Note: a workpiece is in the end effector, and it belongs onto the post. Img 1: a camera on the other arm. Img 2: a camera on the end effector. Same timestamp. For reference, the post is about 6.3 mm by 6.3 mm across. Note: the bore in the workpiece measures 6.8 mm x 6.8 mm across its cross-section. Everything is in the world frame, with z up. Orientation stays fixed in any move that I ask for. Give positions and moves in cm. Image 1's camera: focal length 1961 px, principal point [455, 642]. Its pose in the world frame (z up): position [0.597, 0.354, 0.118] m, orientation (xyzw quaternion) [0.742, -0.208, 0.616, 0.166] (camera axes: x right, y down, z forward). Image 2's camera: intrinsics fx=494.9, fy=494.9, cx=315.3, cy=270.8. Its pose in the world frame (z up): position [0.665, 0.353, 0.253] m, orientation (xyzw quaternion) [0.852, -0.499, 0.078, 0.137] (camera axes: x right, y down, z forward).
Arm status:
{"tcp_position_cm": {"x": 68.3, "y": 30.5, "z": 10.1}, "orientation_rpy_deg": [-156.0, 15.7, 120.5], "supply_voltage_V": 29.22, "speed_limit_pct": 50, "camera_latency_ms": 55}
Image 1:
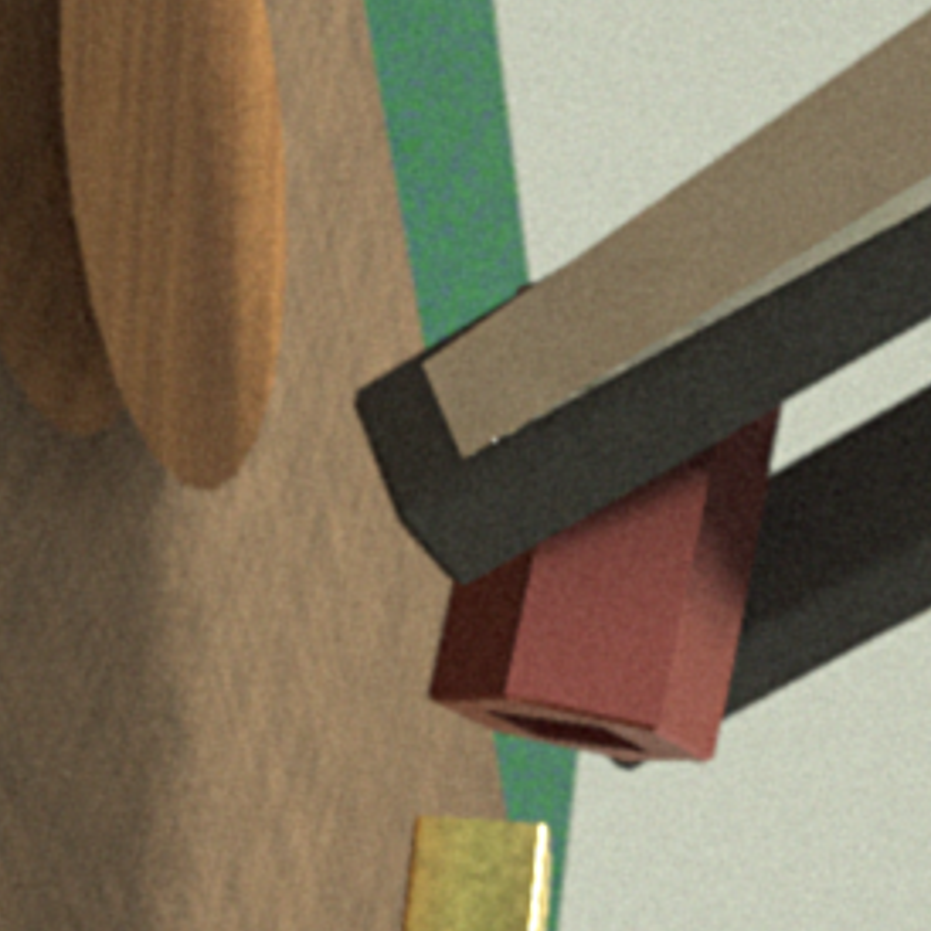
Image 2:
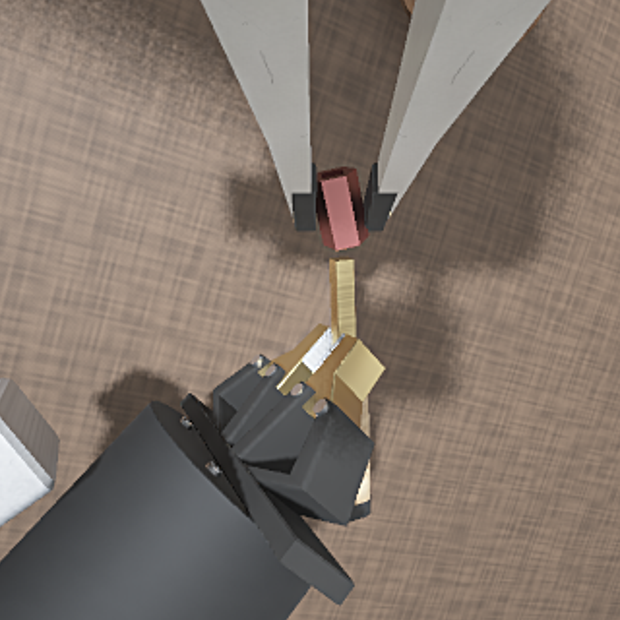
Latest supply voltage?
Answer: 29.22 V

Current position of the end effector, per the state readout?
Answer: {"x": 68.3, "y": 30.5, "z": 10.1}
